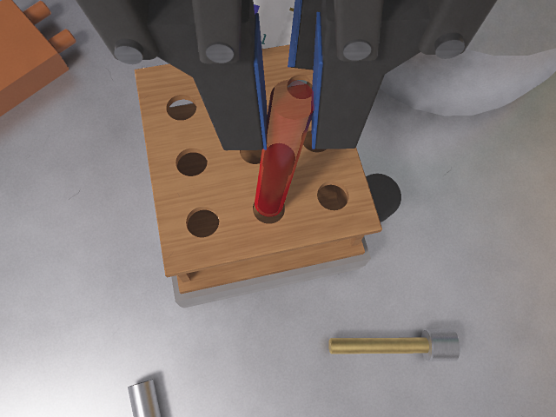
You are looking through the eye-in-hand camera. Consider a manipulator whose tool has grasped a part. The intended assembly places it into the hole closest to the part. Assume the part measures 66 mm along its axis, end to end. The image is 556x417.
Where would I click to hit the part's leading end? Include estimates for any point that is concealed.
x=268, y=203
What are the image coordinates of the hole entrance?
x=268, y=208
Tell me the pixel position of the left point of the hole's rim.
x=252, y=207
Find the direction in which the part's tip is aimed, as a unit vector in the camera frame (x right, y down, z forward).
[-0.11, 0.33, 0.94]
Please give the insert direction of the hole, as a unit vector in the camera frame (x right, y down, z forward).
[-0.04, 0.35, 0.94]
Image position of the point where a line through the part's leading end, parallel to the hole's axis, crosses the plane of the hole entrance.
x=268, y=204
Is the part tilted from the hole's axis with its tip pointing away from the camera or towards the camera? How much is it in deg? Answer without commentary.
away, 1 degree
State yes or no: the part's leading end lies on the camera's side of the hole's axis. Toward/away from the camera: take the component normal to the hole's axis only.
no
